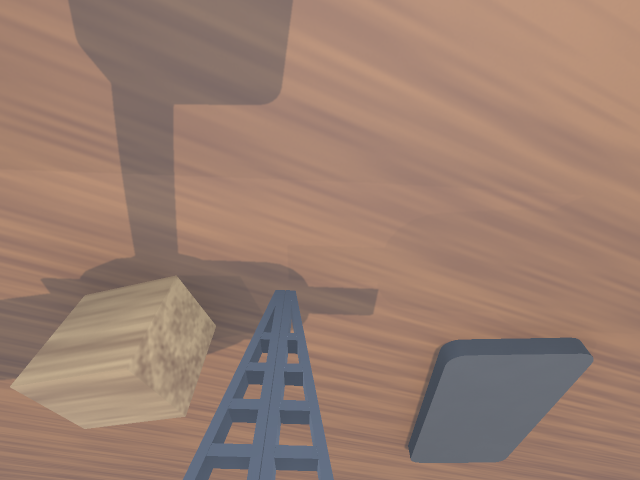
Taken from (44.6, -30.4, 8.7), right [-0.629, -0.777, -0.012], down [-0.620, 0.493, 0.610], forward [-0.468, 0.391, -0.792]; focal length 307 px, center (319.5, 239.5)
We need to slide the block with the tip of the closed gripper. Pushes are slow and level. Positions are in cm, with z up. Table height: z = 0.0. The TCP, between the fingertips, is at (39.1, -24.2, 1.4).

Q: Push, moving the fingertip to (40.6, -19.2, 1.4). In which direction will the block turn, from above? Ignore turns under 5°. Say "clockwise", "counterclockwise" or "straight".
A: straight
